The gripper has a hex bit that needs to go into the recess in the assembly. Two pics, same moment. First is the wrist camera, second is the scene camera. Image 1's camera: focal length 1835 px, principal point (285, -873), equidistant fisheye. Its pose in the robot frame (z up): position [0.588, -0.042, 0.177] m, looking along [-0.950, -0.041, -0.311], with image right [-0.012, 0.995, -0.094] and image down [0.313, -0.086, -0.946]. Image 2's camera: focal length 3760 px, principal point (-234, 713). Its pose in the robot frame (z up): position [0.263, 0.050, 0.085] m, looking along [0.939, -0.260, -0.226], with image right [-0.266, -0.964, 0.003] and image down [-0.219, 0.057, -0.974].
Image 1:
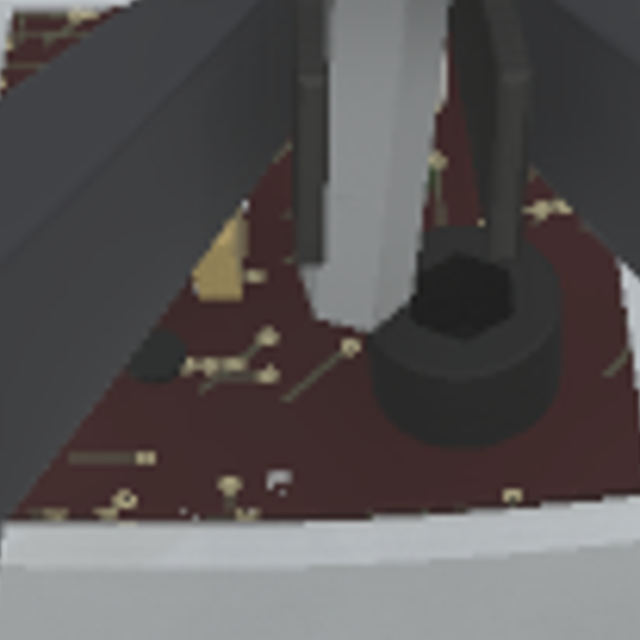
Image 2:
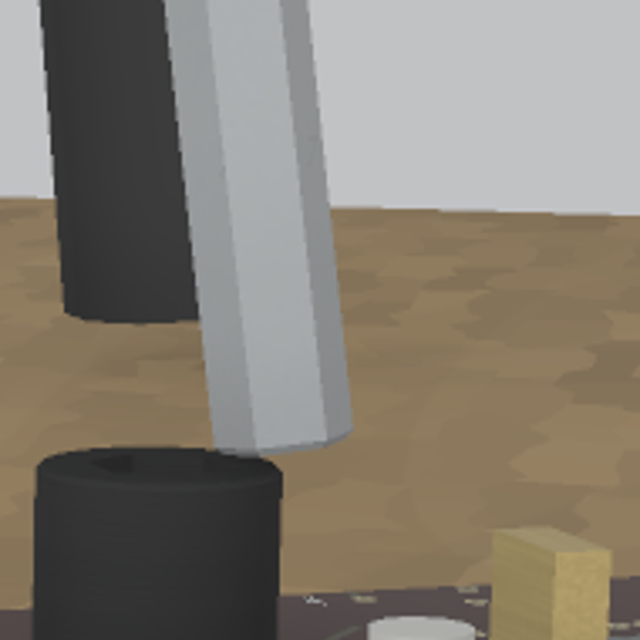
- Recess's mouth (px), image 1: (461, 296)
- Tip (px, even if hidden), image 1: (355, 289)
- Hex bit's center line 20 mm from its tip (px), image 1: (367, 158)
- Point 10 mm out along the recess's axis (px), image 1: (457, 226)
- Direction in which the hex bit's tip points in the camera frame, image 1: [-0.02, 0.92, 0.40]
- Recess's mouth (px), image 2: (158, 464)
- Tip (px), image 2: (284, 447)
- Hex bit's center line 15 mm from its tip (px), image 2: (260, 223)
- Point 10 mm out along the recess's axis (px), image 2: (162, 314)
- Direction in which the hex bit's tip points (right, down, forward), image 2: [0.13, 0.98, 0.16]
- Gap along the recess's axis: 1.0 mm
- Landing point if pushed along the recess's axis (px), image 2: (284, 461)
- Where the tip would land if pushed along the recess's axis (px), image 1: (356, 295)
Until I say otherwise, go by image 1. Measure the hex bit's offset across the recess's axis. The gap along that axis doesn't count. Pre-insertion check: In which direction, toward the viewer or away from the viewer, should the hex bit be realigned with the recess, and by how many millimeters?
Toward the viewer, 1.2 mm
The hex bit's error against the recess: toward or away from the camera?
Away
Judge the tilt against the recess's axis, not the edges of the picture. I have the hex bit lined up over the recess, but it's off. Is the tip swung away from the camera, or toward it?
Away from the camera.
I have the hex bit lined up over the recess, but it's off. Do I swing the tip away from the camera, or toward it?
Toward the camera.
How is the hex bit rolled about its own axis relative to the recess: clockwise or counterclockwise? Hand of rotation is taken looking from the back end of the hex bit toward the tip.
Counterclockwise
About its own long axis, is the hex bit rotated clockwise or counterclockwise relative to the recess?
Counterclockwise
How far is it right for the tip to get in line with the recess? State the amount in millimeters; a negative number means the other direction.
8.6
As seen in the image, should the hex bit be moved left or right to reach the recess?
Right
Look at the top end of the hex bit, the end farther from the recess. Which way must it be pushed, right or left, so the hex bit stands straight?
Left
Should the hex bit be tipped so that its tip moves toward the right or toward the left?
Its tip should move toward the right.
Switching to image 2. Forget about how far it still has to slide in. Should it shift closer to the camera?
Yes
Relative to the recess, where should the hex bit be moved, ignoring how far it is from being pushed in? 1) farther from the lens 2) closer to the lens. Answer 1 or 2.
2
